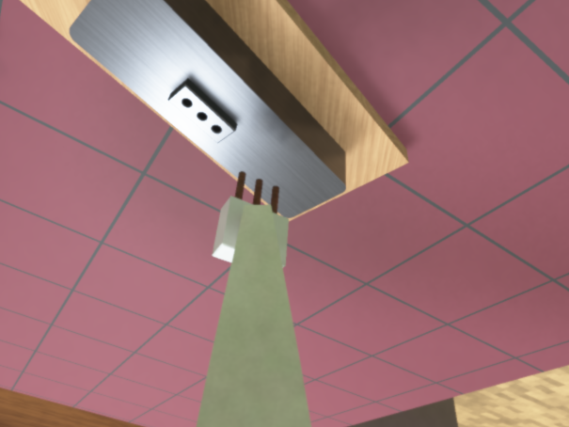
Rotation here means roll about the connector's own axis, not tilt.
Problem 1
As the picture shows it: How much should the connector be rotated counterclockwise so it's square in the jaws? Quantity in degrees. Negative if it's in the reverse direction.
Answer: 29
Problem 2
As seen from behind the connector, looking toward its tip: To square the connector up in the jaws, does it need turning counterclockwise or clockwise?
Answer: counterclockwise
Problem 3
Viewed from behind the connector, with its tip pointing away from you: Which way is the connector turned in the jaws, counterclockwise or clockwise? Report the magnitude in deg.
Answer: clockwise, 29°
